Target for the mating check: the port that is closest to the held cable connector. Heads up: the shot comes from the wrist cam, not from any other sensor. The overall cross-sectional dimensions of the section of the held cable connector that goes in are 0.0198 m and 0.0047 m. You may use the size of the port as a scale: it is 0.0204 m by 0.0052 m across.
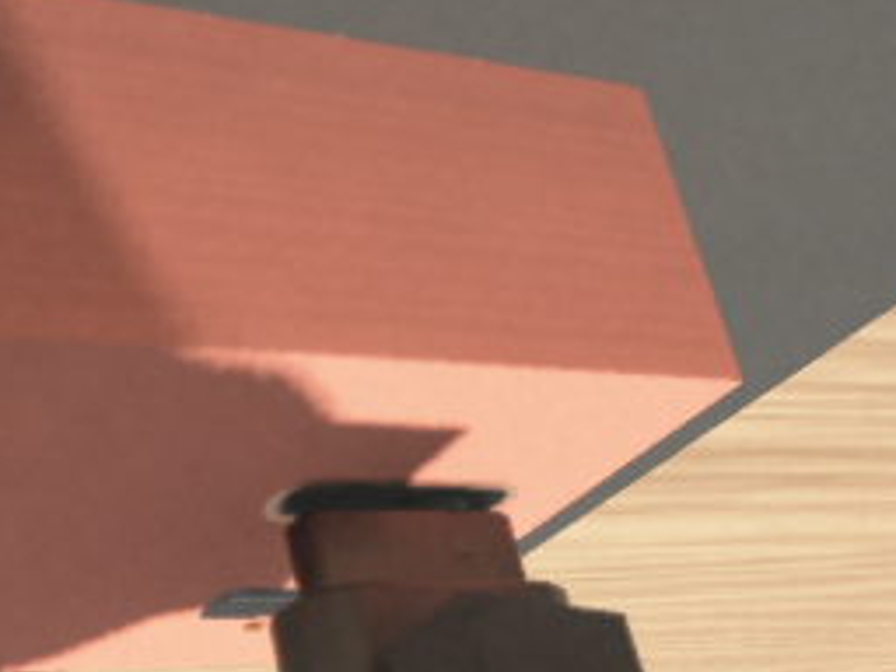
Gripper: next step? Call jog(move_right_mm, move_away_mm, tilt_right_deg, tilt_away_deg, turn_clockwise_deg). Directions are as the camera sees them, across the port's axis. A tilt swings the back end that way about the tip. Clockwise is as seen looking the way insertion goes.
jog(0.0, 0.1, 0, 0, 0)
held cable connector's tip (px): [398, 522]
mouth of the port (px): [393, 501]
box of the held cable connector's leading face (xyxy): [274, 507, 519, 536]
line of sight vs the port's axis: 67°
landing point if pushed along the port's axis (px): [393, 501]
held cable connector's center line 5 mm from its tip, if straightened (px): [412, 580]
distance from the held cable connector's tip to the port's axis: 0 mm
